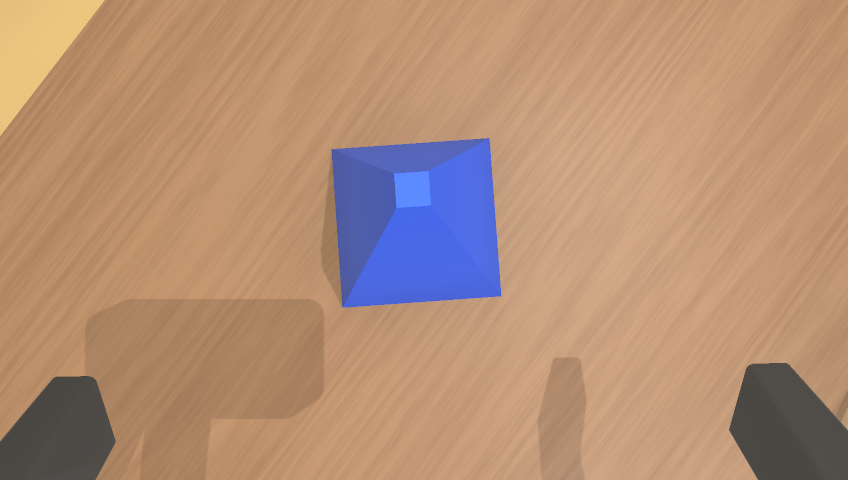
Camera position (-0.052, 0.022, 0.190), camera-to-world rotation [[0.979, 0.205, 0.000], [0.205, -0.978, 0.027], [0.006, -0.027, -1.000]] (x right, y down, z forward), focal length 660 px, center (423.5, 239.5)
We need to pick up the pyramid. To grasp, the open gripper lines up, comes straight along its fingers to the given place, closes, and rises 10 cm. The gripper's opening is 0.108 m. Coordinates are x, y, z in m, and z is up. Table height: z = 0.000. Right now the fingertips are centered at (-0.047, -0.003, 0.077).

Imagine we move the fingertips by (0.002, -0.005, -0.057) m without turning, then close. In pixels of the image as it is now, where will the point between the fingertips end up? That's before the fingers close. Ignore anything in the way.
(423, 376)

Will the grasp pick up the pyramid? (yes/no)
no

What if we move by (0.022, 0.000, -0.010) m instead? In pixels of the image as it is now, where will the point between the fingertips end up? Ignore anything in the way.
(539, 418)
